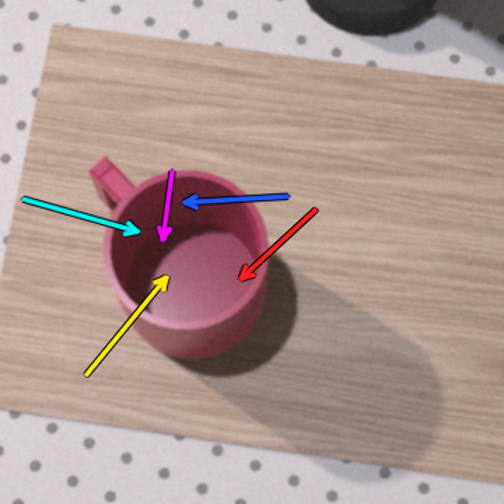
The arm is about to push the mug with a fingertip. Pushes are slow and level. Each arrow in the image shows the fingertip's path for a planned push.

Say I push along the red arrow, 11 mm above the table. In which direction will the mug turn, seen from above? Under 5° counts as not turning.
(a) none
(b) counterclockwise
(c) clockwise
c
